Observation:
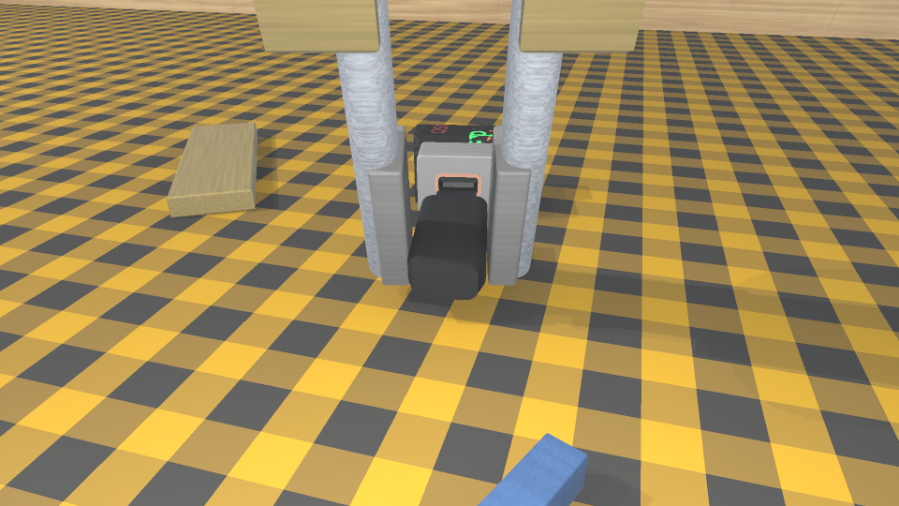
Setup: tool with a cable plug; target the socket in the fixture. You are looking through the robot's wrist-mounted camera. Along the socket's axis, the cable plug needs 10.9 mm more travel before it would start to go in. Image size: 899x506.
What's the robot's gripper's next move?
It's lined up and straight, so slide it straight in.
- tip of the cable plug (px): (456, 199)
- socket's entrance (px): (458, 185)
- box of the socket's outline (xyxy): [438, 176, 477, 194]
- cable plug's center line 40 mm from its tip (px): (447, 262)
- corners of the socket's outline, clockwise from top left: (438, 176), (477, 177), (477, 194), (438, 193)
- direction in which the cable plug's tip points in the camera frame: [0.06, -0.47, 0.88]
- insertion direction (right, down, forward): [0.06, -0.47, 0.88]
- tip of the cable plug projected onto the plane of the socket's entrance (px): (458, 185)
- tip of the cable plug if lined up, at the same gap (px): (456, 198)
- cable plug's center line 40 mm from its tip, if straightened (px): (448, 262)
